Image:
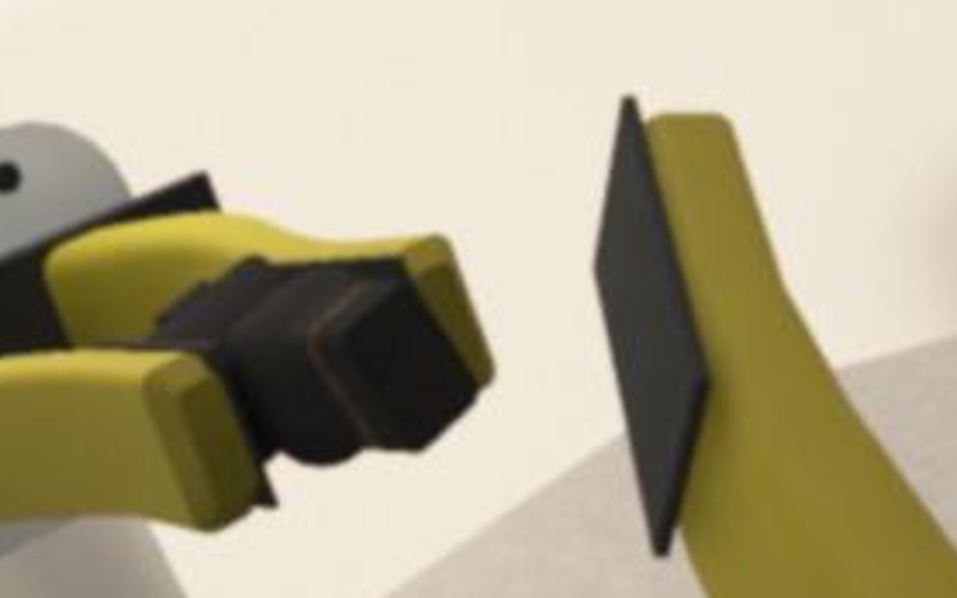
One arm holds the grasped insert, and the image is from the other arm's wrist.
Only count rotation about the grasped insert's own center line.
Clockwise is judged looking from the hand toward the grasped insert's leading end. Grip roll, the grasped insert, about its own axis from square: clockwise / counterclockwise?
Clockwise
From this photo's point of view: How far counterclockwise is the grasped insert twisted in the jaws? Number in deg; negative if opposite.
14
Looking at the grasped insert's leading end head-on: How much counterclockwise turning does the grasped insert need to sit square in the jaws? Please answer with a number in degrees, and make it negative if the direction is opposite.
-14
